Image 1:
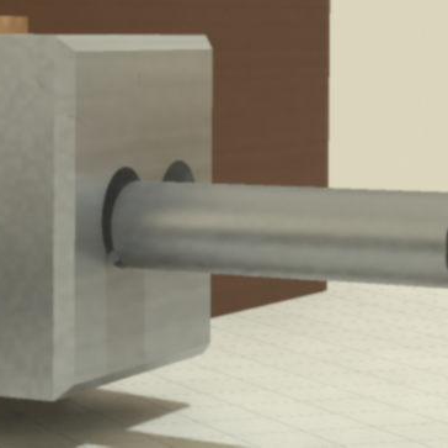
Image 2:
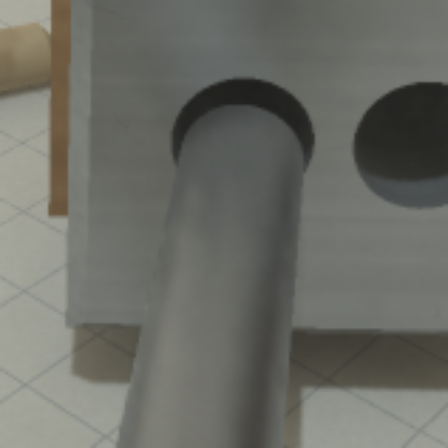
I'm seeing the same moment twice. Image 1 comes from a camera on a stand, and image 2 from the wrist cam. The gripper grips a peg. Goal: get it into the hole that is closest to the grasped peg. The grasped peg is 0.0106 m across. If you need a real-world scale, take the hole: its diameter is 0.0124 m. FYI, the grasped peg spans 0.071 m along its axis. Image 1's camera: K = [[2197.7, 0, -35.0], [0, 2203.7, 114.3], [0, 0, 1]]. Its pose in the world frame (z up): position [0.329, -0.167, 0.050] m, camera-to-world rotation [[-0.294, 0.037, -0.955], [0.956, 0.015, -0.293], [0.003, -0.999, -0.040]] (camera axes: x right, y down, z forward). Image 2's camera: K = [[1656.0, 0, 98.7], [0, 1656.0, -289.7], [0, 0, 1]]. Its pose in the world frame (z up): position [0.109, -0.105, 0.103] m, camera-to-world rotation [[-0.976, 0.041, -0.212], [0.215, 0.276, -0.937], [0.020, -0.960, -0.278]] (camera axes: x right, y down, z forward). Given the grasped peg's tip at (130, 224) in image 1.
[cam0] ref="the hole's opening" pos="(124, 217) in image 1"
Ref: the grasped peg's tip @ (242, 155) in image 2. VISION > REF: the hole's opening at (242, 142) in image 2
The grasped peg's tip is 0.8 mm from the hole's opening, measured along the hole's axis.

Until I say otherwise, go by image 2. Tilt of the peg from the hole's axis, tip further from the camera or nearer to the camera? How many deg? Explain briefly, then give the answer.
Tip at (242, 155)
30 mm back along its center line: (209, 377)
If it were straight, that would be at (276, 388)
The difference has a component of 15.8 px nearer to the camera
At about 12.31 px/mm, that's 15.8 / 12.31 = 1.3 mm
Its back end leans asin(1.3 / 30) = 2° that way, so its tip points further from the camera
=> 2 degrees further
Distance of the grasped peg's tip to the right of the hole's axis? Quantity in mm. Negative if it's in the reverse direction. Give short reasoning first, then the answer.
Tip at (242, 155), hole at (242, 142)
Gap along the axis ≈ 0.8 mm
Pushed straight in, it lands at (242, 150)
Its miss has a component of 1.7 px to the left
Scale that way ≈ 11.55 px/mm
Offset = 1.7 / 11.55 = 0.1 mm
=> -0.1
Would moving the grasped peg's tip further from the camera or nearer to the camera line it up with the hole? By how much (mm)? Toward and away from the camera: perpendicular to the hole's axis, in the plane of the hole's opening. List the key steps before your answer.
Image 2: tip at (242, 155), hole at (242, 142)
Image 1: tip at (130, 224), hole at (124, 217)
Let g be the gap along the axis, d the offset away from image 2's camera, and s the offset to the right in image 2
s ≈ -0.1 mm
In image 2 it looks 1.1 mm out along the axis: 0.52 g + 0.86 d = 1.1
In image 1 it looks 0.8 mm out along the axis: 0.9 g + 0.11 d + 0.42 s = 0.8
Solving: g = 0.8 mm, d = 0.8 mm
=> 0.8 mm nearer
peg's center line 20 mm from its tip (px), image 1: (273, 231)
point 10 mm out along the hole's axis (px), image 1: (199, 221)
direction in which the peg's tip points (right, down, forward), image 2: [0.16, -0.26, 0.95]
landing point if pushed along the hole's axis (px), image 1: (124, 224)
